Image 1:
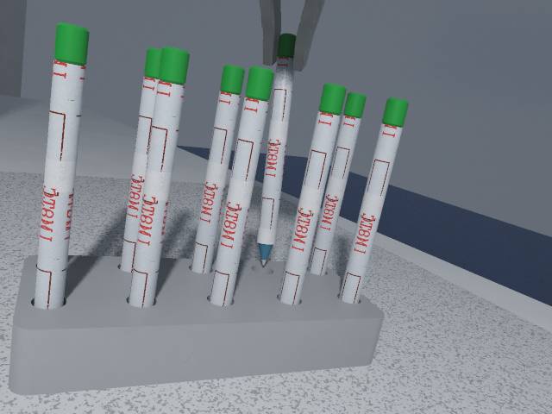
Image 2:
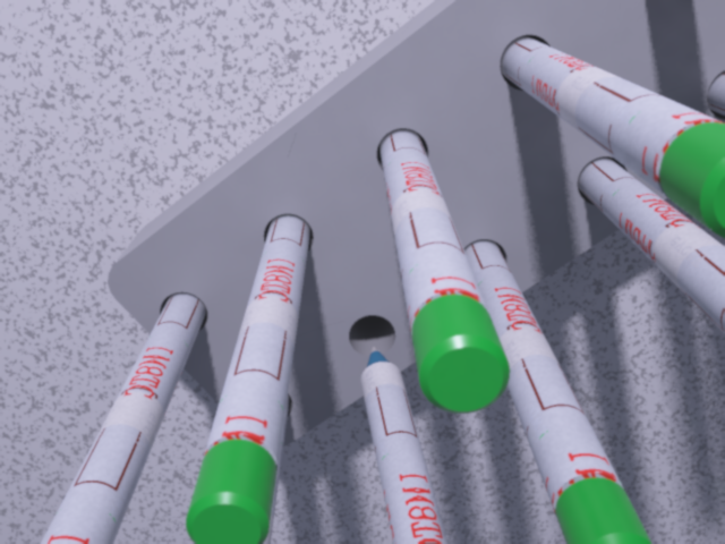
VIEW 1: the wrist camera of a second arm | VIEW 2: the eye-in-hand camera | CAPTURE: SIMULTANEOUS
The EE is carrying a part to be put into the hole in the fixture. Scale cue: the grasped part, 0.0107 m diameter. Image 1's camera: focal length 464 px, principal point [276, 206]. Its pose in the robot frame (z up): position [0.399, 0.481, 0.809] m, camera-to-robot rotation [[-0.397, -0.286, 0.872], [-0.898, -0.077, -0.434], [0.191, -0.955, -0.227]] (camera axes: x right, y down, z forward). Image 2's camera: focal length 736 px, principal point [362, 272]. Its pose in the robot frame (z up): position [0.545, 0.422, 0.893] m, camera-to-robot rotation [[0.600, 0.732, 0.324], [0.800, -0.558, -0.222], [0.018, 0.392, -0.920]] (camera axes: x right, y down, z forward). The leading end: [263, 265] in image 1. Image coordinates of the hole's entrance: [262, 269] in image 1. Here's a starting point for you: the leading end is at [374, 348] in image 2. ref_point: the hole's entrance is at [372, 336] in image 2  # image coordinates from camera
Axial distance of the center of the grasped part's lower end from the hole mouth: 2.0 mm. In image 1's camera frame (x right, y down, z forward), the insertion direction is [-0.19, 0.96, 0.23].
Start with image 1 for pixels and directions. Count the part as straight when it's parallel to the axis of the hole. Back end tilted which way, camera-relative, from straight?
Away from the camera.
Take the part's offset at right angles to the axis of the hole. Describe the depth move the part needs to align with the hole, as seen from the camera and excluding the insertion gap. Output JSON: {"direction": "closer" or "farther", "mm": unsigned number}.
{"direction": "closer", "mm": 2.8}
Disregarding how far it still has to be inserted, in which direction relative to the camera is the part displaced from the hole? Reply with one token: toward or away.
away
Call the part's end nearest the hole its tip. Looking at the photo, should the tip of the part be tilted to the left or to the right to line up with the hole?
To the left.
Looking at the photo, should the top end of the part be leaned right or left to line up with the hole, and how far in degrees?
Right, 5°
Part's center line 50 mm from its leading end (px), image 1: [273, 179]
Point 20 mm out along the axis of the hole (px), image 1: [268, 237]
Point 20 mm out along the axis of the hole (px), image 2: [374, 373]
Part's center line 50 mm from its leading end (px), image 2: [406, 484]
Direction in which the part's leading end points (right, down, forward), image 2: [-0.13, -0.51, 0.85]
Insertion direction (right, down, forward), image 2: [-0.02, -0.39, 0.92]
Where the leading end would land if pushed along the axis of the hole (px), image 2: [373, 344]
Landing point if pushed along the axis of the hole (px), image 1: [262, 268]
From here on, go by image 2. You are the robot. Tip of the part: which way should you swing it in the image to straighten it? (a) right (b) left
a
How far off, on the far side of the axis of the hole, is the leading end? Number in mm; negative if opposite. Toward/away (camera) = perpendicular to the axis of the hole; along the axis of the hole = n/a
2.8
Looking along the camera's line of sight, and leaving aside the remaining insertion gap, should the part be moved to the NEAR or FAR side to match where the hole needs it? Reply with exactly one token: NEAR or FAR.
NEAR
